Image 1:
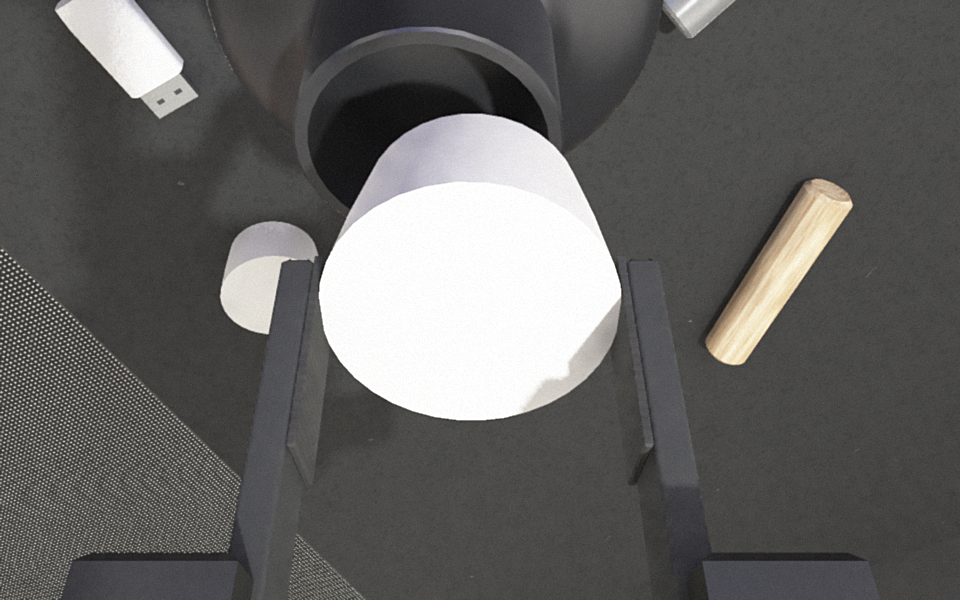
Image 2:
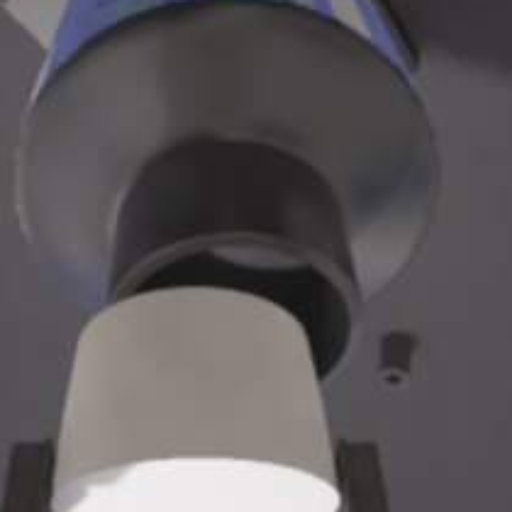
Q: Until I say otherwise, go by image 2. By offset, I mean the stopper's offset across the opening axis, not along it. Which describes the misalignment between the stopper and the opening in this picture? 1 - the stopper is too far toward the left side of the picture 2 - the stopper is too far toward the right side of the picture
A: 1
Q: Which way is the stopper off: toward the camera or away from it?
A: Toward the camera, 5 mm.
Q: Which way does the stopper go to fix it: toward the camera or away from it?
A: Away from the camera, 5 mm.
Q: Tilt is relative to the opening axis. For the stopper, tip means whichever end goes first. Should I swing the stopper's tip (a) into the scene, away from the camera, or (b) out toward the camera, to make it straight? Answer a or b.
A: a
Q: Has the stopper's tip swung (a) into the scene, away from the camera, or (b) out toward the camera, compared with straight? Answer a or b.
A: b
